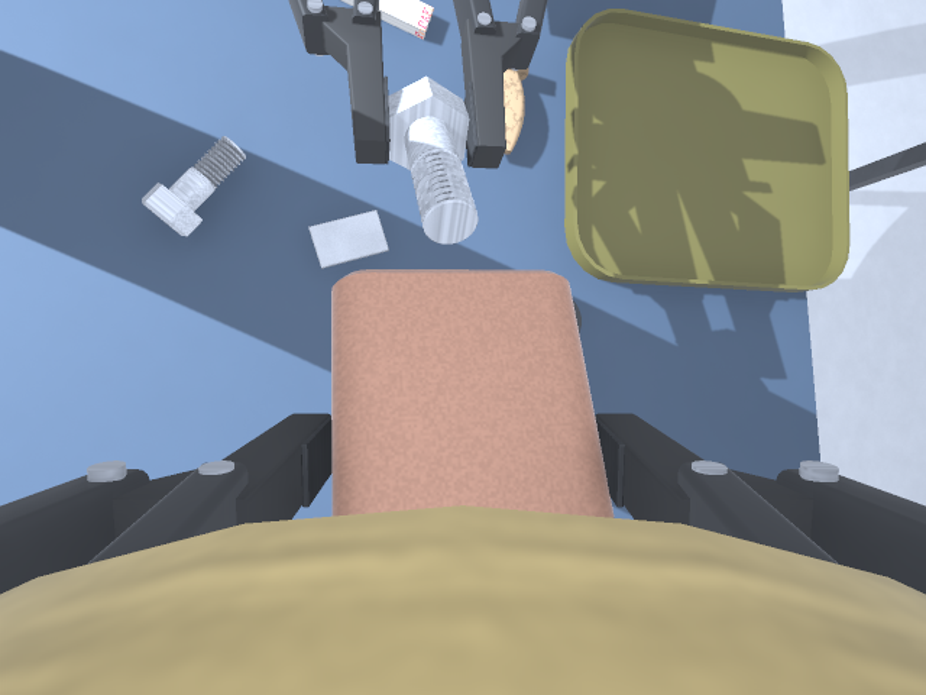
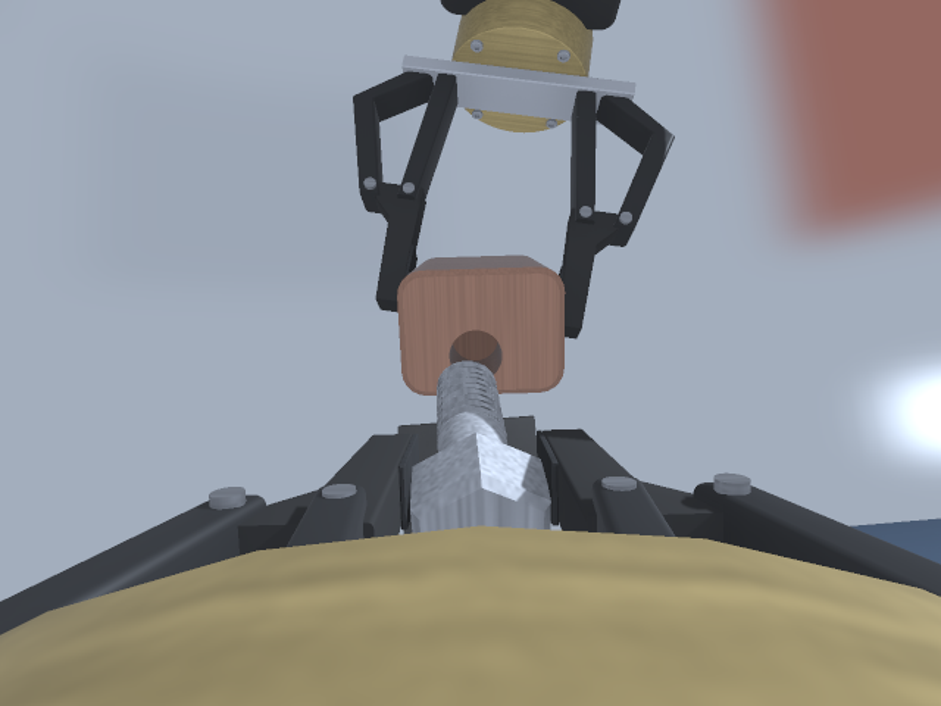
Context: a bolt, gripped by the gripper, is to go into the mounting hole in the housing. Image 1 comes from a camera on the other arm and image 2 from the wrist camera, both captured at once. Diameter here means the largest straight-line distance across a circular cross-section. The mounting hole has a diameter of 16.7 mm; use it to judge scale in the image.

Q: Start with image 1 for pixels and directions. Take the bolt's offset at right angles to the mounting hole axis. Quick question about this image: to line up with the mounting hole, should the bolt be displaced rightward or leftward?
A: It should be displaced leftward.
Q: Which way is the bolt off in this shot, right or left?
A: It's off to the right.
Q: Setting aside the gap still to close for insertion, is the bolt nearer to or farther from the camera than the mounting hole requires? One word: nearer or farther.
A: farther
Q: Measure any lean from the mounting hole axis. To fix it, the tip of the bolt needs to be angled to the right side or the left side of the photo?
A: It needs to be angled to the left side.
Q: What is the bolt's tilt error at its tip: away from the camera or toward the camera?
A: The tip is off by 14° toward the camera.
